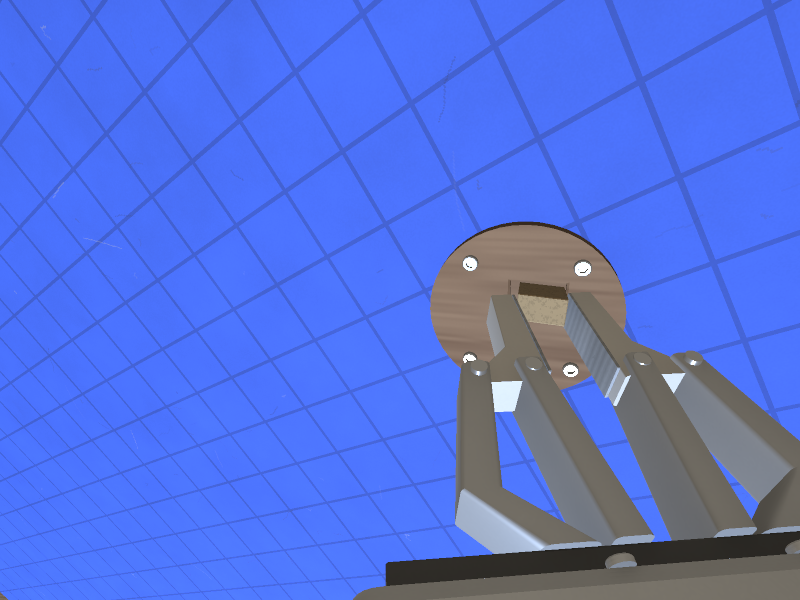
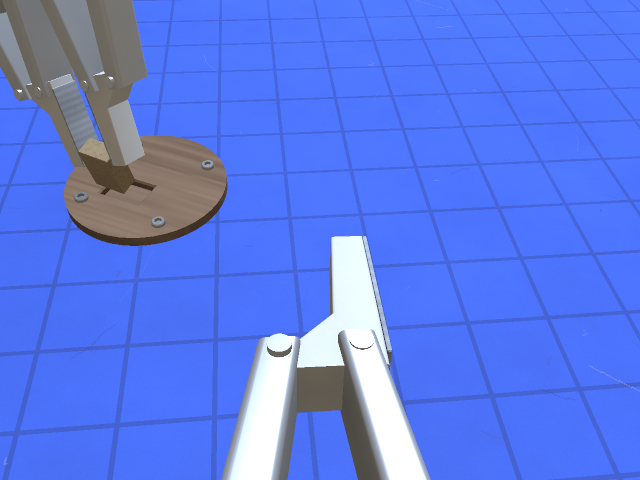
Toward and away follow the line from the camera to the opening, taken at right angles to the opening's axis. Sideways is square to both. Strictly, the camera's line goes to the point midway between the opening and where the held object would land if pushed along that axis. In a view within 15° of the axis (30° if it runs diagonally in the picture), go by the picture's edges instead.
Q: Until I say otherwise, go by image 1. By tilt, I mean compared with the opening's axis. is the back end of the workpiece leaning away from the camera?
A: no
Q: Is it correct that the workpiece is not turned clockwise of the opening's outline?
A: No
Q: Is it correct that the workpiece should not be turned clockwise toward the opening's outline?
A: Yes
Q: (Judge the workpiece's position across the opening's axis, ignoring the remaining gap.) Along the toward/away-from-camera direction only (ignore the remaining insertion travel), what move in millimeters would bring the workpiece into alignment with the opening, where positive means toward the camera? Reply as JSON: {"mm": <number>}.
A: {"mm": -5.0}
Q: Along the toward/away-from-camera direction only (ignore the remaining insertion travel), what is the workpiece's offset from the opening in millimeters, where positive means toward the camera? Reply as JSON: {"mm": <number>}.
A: {"mm": 5.0}
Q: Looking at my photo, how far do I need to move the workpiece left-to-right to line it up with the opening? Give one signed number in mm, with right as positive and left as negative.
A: -1.1 mm
